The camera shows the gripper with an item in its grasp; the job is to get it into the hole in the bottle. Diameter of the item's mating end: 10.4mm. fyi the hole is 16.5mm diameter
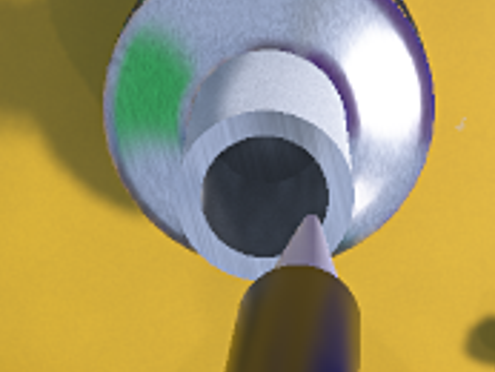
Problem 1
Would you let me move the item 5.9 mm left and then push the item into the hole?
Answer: No. Swing the item's tail end 3° right, pivoting on its leading end. Then make that move, and slide it straight in.
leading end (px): (311, 222)
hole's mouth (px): (264, 197)
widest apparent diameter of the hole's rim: 128 px
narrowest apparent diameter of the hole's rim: 121 px
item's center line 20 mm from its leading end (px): (304, 278)
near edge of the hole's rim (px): (264, 135)
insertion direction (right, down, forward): [0.03, -0.39, 0.92]
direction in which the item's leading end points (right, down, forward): [0.08, -0.37, 0.92]
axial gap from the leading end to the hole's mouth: 8.5 mm
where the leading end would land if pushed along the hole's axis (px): (310, 200)
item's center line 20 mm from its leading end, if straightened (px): (313, 281)
